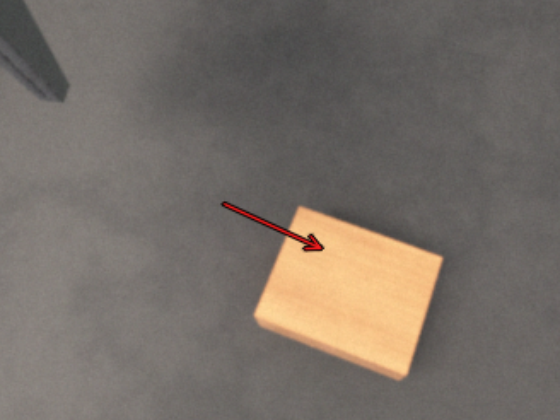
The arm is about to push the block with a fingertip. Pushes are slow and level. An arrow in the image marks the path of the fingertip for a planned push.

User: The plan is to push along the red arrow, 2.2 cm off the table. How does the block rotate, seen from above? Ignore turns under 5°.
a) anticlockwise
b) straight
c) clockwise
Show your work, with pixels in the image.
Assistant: The push goes from (224, 203) to (320, 248).
In the image, it goes mostly right.
The center of mass is at (348, 292).
The push's line passes above the center of mass.
Pushing right, above the center of mass, turns it clockwise.
Answer: c
